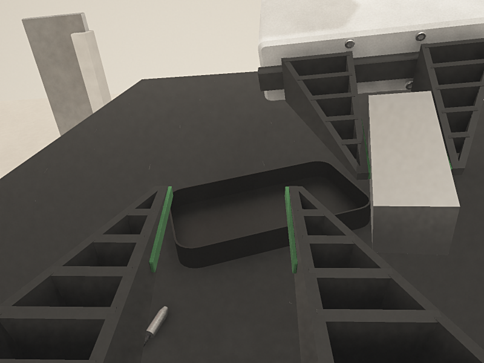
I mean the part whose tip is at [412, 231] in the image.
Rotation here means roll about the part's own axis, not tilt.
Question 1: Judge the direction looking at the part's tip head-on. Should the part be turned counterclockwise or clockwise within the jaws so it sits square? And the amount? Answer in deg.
3° clockwise
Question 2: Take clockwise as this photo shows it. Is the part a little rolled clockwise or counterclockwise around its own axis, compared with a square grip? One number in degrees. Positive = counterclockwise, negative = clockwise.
3
